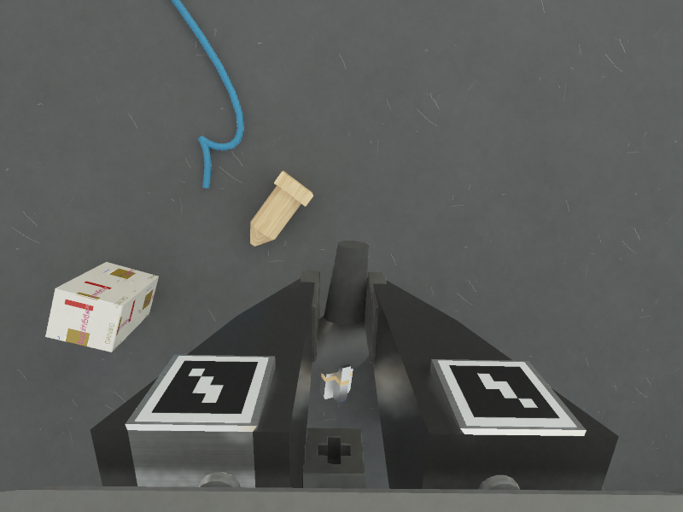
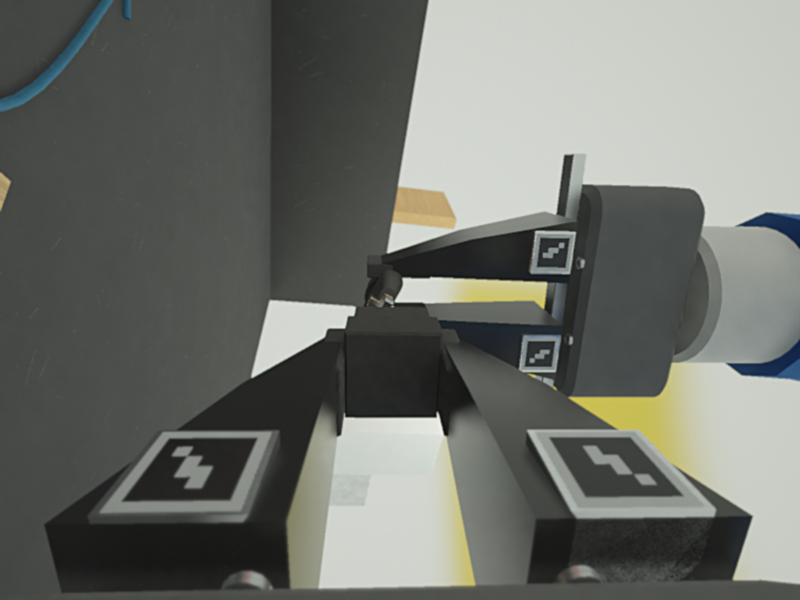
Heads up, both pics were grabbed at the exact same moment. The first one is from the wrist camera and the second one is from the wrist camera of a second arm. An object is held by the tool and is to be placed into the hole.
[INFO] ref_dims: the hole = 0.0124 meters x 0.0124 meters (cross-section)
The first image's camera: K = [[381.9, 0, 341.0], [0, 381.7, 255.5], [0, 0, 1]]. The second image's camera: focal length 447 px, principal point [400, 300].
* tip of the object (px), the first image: [334, 393]
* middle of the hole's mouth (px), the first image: [334, 449]
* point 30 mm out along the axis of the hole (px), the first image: [336, 383]
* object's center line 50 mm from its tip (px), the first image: [351, 264]
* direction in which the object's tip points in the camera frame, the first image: [-0.11, 0.95, 0.29]
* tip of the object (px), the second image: [382, 313]
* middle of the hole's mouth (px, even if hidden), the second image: [390, 339]
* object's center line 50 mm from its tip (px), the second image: [378, 287]
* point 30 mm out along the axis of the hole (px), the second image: [388, 309]
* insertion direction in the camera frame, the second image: [0.04, 0.30, -0.95]
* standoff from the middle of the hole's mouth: 23.6 mm
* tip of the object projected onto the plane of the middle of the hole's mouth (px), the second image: [382, 338]
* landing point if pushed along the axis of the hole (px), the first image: [332, 444]

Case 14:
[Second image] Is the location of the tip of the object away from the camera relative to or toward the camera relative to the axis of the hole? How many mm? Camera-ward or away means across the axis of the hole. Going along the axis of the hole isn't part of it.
toward, 0.6 mm

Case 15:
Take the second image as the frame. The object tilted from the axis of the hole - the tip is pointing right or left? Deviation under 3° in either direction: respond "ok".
ok

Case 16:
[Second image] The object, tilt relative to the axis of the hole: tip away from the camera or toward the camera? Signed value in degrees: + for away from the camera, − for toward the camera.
-5

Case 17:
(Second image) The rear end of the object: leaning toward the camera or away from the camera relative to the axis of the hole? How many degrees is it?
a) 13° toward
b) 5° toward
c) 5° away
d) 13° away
c

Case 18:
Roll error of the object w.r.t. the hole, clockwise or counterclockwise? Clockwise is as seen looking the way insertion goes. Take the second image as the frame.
counterclockwise

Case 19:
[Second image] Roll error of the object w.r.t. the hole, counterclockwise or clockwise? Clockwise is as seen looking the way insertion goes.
counterclockwise

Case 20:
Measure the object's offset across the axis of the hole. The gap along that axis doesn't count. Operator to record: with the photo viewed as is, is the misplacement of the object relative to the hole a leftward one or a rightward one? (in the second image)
Leftward

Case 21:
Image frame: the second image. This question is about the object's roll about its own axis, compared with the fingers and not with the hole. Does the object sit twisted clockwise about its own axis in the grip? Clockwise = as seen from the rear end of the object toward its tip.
no
